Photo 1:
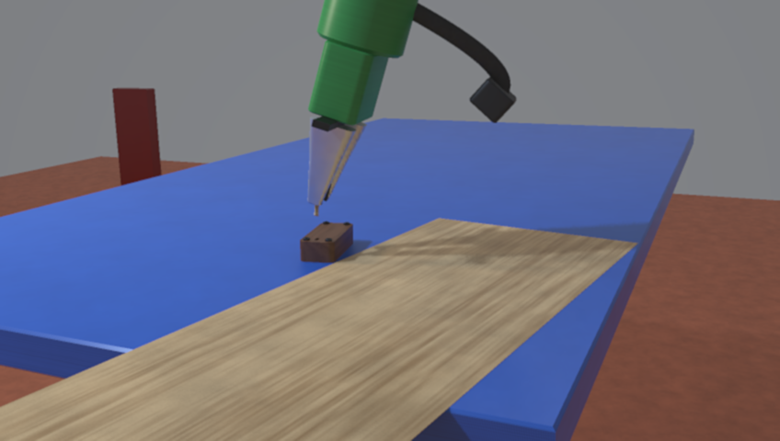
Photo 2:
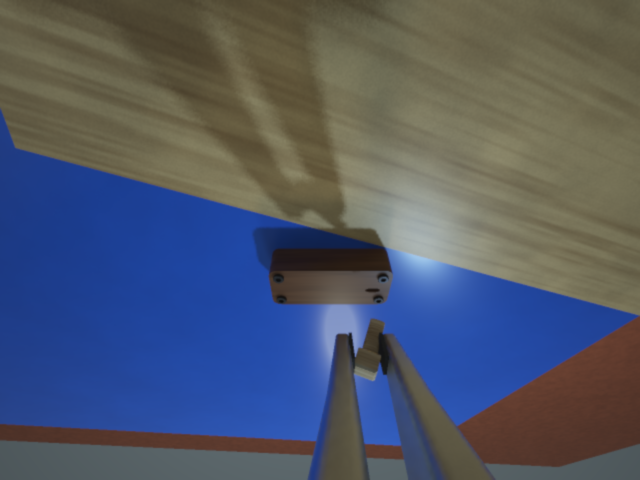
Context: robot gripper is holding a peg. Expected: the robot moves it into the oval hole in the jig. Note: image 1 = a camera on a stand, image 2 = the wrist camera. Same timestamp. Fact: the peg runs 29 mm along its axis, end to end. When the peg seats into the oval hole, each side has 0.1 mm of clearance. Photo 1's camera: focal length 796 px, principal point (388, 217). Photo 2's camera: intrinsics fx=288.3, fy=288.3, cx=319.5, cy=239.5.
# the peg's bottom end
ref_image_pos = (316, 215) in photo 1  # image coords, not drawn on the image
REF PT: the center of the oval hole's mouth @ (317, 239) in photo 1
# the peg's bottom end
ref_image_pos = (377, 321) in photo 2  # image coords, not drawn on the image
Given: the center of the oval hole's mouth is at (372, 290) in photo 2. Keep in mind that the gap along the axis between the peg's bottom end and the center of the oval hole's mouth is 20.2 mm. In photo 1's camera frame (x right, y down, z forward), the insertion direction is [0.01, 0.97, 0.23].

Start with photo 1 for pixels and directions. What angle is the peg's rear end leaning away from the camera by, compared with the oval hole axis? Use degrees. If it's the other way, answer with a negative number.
21
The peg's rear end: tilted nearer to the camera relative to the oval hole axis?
no
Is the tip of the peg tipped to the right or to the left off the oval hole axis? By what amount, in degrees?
left, 4°
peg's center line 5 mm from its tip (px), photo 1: (316, 209)
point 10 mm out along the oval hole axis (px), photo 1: (316, 227)
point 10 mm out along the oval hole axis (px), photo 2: (375, 304)
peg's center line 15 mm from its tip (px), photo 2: (371, 346)
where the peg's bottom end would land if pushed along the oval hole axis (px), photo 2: (372, 290)
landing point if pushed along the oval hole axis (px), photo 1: (317, 239)
